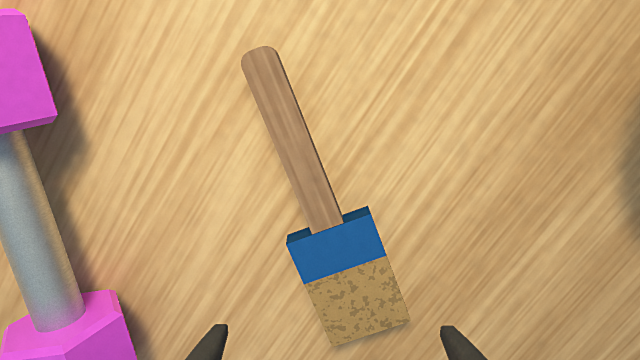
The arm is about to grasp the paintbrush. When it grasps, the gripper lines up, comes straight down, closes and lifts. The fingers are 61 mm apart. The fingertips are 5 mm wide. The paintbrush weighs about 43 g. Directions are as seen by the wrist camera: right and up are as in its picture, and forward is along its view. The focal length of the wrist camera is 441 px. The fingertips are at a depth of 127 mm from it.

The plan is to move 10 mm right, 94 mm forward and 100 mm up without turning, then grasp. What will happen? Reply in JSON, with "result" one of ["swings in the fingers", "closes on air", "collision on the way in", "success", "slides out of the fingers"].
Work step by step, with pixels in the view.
Open fingertips: [287, 66] and [408, 68]
Their height above the table: 2 mm
Way in: a finger hits the paintbrush at [281, 70].
Answer: {"result": "collision on the way in"}

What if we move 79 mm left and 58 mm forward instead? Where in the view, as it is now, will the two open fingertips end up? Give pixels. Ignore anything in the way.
[68, 282] and [214, 283]

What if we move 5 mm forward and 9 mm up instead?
[231, 293] and [435, 294]
